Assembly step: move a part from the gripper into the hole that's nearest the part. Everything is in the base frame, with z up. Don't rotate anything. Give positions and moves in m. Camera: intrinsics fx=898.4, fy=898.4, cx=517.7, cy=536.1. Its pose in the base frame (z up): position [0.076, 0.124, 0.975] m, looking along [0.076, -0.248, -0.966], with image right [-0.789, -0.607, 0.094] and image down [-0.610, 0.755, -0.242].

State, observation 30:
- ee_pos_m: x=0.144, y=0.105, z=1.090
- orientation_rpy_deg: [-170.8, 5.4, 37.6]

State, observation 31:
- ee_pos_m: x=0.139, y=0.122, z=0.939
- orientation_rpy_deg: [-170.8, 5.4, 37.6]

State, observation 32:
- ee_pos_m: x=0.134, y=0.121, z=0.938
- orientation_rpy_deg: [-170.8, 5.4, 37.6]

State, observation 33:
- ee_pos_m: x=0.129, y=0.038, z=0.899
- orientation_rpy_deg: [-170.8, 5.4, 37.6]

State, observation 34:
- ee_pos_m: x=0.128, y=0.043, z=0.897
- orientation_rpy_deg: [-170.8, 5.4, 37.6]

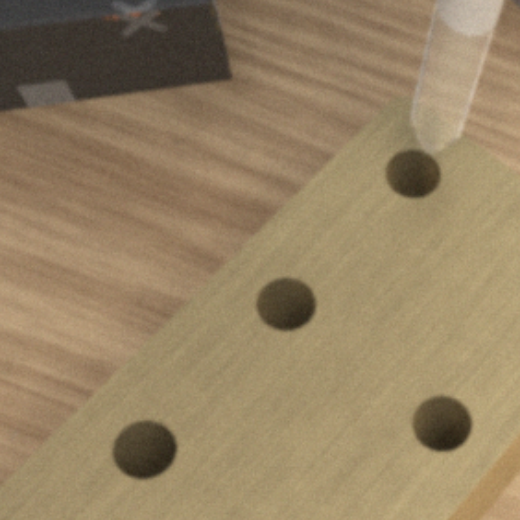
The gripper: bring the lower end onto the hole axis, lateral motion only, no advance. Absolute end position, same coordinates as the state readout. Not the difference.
x=0.129, y=0.047, z=0.897

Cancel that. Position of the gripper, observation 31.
x=0.139, y=0.122, z=0.939

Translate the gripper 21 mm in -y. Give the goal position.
x=0.128, y=0.022, z=0.897
